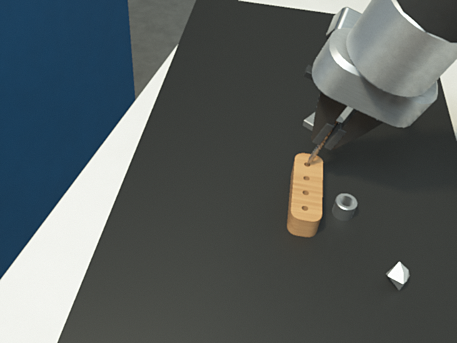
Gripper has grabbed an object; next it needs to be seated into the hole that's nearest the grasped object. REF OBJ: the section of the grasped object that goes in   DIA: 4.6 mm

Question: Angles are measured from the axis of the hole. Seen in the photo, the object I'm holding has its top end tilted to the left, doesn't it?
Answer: No
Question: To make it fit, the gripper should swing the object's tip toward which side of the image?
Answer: Right
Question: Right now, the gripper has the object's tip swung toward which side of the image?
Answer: Left
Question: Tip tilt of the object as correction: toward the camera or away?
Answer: As correction, the tip should be tilted 6° away from the camera.
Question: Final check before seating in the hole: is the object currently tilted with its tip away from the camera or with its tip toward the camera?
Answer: It is tilted with its tip 6° toward the camera.
